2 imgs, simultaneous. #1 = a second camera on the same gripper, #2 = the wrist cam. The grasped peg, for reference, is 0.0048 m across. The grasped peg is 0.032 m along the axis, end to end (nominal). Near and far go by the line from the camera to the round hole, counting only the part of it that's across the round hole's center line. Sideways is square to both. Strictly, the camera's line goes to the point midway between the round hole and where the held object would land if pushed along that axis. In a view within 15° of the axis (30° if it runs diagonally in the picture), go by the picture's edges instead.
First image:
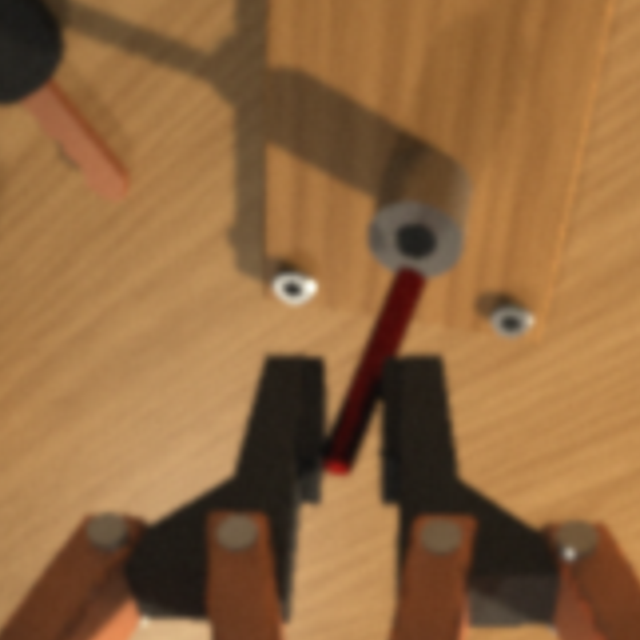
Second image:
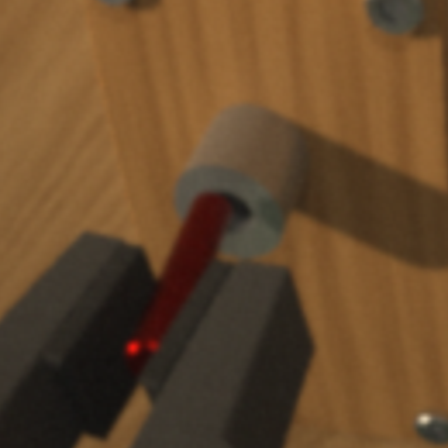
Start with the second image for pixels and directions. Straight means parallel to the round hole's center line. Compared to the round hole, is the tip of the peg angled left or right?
Left.

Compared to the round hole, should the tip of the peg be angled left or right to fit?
Right.

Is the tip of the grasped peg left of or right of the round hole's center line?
Left

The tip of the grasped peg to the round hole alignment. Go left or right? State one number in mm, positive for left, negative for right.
-2

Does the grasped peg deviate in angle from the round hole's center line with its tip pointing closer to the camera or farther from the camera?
Farther

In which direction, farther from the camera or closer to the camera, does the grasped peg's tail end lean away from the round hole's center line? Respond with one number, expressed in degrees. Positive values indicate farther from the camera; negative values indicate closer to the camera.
-16

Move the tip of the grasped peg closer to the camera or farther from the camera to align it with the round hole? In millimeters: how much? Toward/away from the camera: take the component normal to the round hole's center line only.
Farther, 3 mm

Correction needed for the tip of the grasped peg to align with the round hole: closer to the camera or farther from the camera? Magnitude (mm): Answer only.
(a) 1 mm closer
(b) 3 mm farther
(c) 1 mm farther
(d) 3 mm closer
b

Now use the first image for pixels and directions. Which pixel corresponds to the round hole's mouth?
(415, 241)

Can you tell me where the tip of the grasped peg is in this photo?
(411, 275)

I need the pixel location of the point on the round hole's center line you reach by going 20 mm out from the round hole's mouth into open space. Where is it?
(394, 340)

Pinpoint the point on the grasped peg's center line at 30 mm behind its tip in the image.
(338, 458)

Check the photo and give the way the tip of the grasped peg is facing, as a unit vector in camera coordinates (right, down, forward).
[0.30, -0.79, 0.54]

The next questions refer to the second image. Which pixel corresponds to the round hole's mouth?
(228, 213)

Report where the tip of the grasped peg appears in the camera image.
(211, 209)

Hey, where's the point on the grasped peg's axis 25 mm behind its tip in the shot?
(165, 326)

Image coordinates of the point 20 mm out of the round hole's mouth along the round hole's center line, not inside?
(173, 332)

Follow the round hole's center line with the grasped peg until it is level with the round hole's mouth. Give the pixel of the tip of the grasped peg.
(221, 190)

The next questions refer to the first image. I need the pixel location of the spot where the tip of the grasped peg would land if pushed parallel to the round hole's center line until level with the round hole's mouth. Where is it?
(415, 259)

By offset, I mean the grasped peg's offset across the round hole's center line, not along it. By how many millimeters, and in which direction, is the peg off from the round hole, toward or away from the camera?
3 mm away from the camera
